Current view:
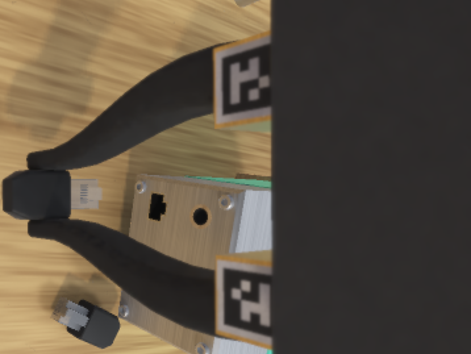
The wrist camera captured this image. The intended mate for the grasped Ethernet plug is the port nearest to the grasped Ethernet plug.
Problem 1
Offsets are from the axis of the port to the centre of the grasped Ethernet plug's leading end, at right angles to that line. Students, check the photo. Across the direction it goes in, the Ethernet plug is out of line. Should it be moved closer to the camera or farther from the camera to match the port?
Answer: Farther
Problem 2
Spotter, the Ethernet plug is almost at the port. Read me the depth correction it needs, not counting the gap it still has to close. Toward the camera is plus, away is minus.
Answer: -4.2 mm
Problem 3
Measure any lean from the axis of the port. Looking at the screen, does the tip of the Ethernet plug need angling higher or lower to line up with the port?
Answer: Lower
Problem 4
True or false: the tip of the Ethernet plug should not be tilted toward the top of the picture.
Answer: True
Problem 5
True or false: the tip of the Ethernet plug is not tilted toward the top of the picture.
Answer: False
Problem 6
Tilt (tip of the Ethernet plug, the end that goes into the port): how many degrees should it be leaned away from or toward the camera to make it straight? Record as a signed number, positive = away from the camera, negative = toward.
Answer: 3°
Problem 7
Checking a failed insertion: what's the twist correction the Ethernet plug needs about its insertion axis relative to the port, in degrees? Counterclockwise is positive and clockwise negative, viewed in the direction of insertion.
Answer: -9°
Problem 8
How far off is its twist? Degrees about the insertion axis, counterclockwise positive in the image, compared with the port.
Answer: +9
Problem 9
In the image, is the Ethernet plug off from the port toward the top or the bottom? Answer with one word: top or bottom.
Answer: top
